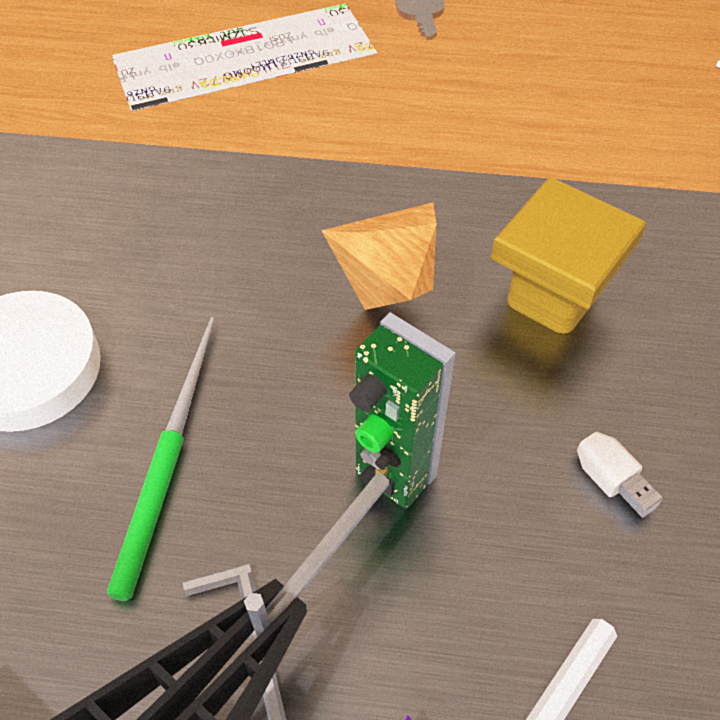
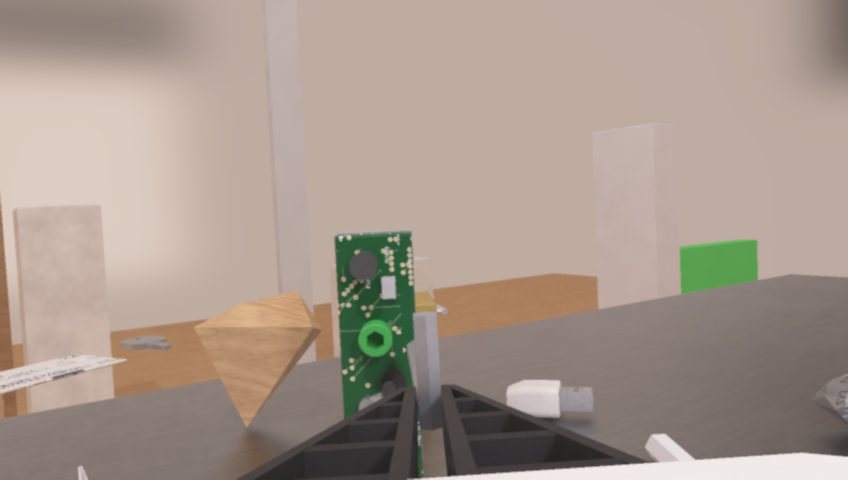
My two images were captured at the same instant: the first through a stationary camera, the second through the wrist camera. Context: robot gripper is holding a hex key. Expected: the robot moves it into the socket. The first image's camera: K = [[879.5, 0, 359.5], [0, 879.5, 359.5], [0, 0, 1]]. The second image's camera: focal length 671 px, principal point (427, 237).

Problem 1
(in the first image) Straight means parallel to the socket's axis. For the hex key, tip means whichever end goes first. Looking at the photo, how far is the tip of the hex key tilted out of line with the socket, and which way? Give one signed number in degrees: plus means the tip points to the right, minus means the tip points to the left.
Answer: -1.9°
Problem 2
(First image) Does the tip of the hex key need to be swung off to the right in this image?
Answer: Yes.
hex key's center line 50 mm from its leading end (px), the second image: (428, 404)
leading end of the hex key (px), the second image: (414, 348)
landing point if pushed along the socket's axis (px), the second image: (414, 344)
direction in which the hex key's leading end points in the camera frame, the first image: [0.60, -0.66, 0.45]
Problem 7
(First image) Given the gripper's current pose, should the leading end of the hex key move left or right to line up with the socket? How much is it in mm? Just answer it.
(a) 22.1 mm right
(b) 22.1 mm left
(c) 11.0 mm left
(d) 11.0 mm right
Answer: c
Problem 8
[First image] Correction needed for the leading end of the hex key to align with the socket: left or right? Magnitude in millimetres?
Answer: left, 11.0 mm
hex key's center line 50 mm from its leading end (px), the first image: (275, 610)
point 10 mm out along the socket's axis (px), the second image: (374, 348)
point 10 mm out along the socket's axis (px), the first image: (346, 464)
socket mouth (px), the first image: (366, 441)
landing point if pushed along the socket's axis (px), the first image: (395, 464)
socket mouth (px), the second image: (375, 340)
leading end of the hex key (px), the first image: (383, 477)
